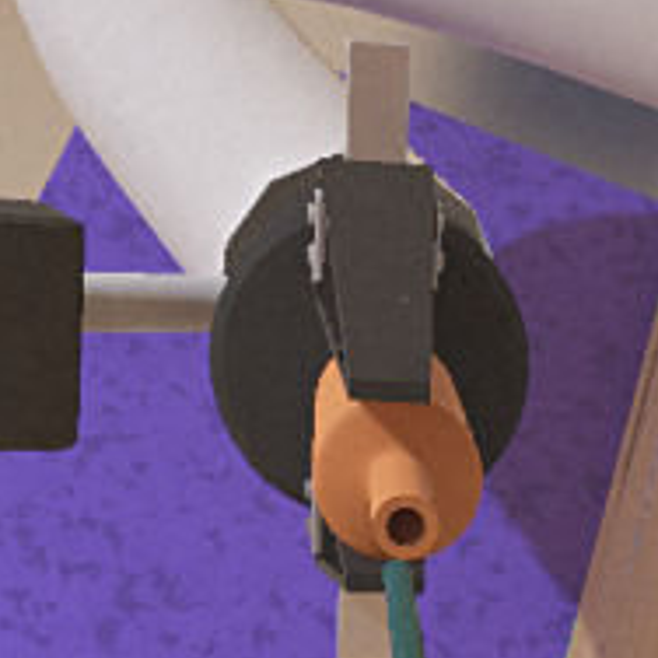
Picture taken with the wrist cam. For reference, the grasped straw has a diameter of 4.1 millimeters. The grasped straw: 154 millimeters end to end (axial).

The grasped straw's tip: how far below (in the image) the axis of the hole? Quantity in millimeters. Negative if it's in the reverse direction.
2.6
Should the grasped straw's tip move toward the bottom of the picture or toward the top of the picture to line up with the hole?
up
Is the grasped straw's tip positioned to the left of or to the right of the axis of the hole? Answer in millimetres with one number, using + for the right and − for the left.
-1.9
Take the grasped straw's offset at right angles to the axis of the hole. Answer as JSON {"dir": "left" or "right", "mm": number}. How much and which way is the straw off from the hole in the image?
{"dir": "left", "mm": 1.9}
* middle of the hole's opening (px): (406, 527)
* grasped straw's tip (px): (397, 573)
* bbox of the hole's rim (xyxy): [385, 507, 426, 546]
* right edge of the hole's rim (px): (426, 526)
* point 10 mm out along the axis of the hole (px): (408, 543)
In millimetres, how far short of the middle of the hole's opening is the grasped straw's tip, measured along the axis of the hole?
Unclear from nearly end-on: roughly 12 to 41 mm. A side view would help.
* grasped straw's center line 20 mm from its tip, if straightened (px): (402, 611)
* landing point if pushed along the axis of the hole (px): (393, 544)
